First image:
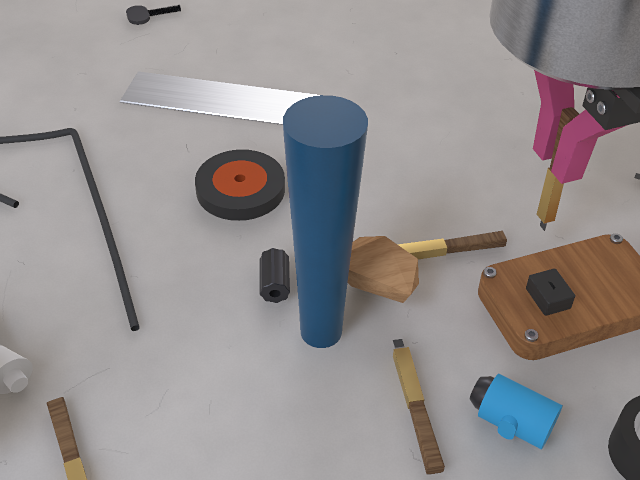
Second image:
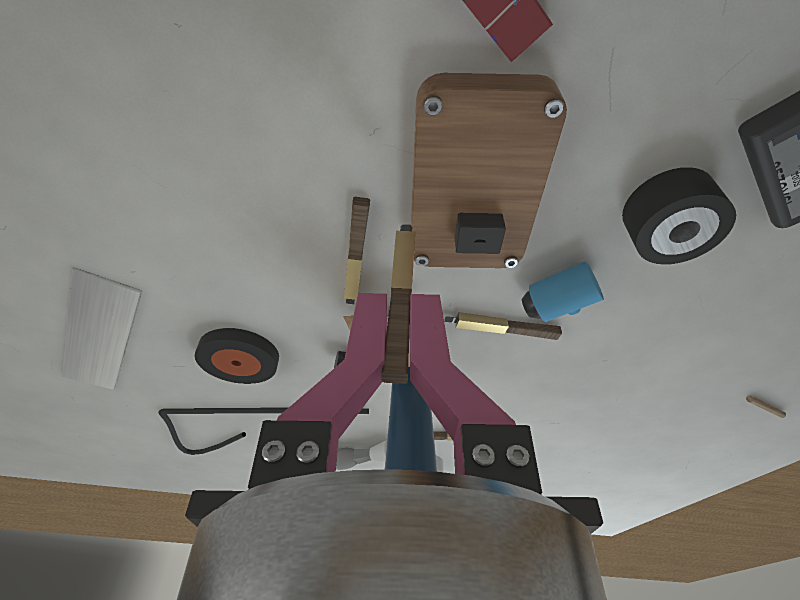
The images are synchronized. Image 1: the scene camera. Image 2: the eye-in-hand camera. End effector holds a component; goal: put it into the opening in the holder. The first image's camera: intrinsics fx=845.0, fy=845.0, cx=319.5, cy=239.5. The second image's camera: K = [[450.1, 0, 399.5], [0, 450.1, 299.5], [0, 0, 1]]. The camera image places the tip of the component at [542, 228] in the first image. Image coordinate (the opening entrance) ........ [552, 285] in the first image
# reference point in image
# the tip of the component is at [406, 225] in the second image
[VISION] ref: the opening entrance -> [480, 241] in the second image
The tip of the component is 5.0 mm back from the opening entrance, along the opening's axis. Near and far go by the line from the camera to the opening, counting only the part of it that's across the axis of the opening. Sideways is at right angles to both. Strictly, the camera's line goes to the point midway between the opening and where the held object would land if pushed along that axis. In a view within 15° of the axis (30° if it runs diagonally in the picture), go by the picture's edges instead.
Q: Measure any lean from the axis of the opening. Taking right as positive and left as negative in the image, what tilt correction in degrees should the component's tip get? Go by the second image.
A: -3°
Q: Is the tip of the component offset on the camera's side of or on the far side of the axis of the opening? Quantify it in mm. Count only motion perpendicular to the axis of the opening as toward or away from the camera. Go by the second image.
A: 16.2 mm to the camera's side
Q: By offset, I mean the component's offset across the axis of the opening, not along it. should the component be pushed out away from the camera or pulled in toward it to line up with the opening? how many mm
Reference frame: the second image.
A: pushed out away from the camera, 16.2 mm
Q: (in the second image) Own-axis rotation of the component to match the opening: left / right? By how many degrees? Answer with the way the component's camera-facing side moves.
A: Hard to tell from this view: somewhere between 25° left and 4° right. A closer look or another angle would help.
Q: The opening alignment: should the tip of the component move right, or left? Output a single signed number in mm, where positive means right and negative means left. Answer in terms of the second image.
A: 28.9
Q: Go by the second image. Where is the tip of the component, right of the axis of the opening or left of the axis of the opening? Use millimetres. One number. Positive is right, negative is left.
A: -28.9
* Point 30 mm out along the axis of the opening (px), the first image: [566, 241]
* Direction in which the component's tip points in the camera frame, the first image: [0.00, 0.73, 0.68]
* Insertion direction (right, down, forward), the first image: [-0.01, 0.70, 0.72]
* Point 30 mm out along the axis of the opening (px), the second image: [488, 294]
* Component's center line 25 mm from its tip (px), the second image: [402, 270]
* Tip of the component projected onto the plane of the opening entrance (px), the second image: [406, 217]
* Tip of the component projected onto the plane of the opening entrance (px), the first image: [540, 235]
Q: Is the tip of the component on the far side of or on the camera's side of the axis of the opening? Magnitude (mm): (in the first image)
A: 31.0 mm to the far side
